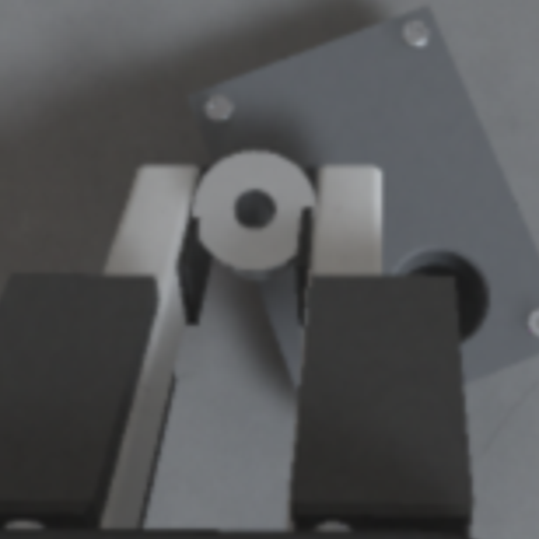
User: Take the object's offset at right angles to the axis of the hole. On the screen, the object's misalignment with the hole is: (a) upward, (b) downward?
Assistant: (a) upward

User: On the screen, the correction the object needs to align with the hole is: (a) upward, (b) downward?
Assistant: (b) downward

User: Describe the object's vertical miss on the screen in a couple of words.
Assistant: Too far up

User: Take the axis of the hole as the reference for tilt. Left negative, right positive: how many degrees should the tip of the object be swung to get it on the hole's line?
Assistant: 6°

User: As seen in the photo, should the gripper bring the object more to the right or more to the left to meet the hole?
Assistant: It should bring it more to the right.

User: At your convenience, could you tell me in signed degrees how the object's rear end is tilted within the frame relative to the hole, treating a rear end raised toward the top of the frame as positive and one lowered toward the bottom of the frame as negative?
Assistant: +3°

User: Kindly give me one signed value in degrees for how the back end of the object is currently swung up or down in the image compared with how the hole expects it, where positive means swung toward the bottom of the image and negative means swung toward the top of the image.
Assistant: -3°
